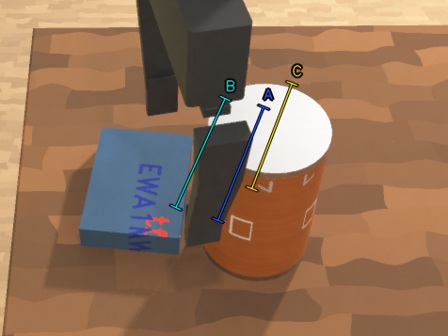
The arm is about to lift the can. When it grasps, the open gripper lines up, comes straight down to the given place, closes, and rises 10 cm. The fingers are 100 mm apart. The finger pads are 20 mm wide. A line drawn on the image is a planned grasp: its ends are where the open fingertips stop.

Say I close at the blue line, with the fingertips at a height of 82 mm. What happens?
It's held firmly, and lifts cleanly.
